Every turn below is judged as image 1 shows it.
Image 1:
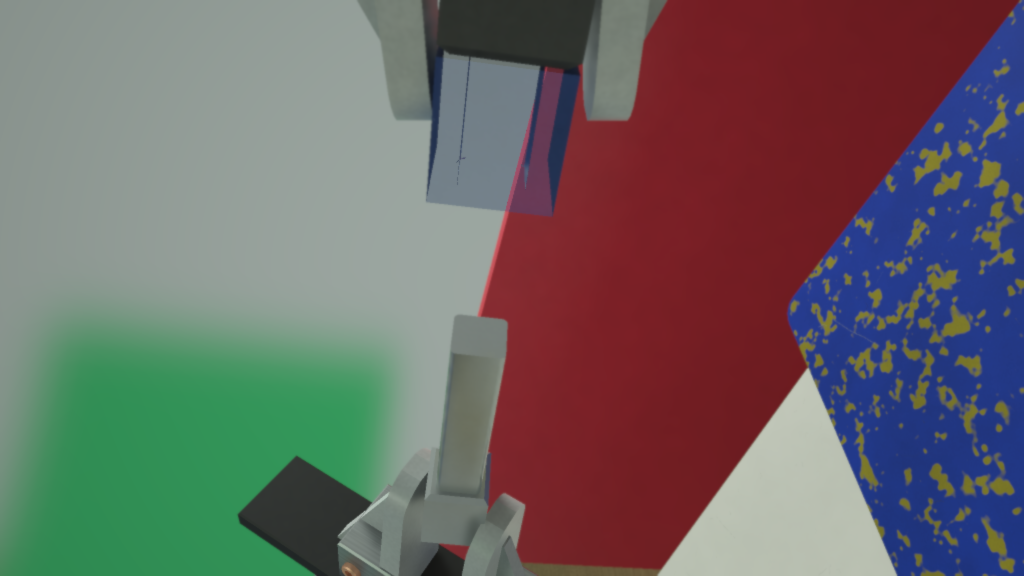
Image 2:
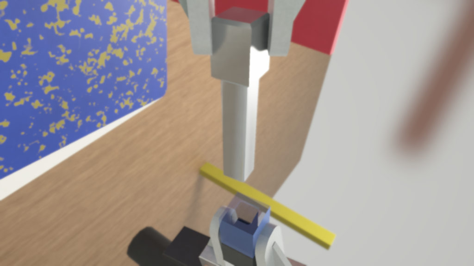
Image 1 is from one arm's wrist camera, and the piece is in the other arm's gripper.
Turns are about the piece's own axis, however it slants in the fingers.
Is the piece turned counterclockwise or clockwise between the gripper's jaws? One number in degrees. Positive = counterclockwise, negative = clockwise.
27.7
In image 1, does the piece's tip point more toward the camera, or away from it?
toward
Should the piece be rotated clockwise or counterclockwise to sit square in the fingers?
clockwise
